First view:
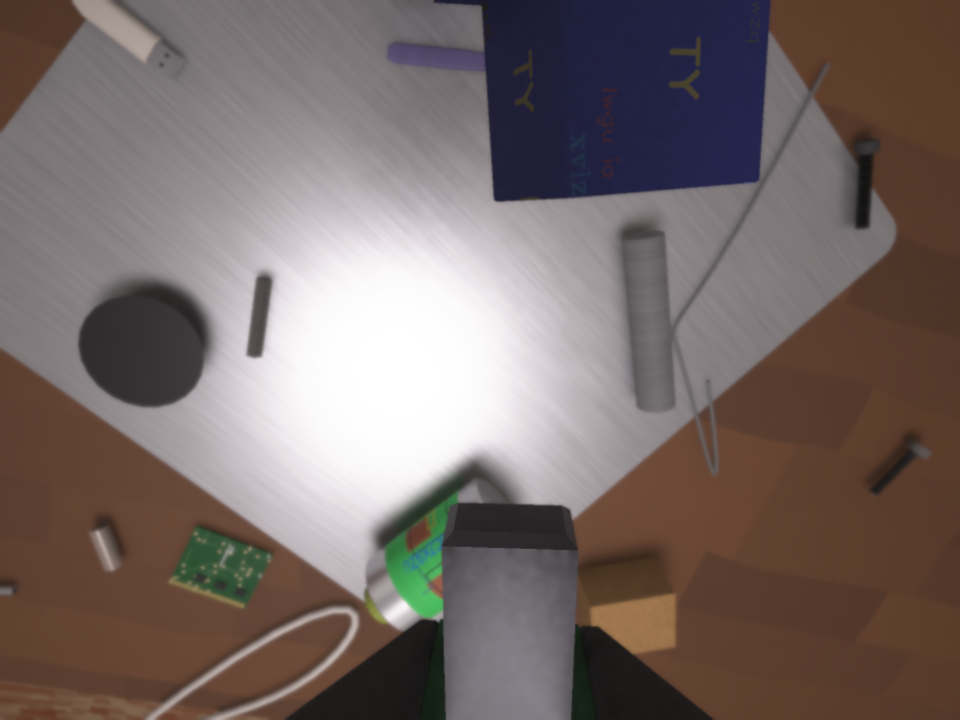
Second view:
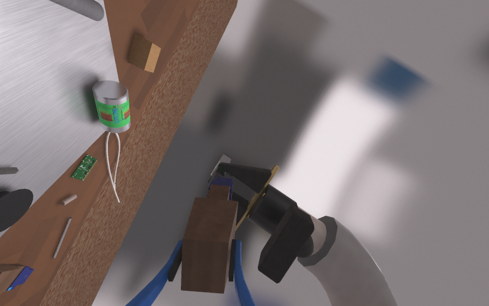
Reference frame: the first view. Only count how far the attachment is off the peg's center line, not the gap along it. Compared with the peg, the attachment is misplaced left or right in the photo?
Right
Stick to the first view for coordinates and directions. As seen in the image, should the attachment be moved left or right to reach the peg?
Left
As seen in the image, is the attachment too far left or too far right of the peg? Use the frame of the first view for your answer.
Too far right
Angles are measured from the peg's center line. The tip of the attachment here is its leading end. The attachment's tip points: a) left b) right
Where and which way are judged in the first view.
b
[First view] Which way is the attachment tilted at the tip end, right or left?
Right
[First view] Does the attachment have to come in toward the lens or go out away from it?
out
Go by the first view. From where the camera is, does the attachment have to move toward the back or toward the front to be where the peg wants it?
back
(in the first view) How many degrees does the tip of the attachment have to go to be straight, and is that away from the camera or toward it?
2°, toward the camera
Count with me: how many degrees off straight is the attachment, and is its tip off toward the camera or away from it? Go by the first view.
2 degrees, away from the camera.
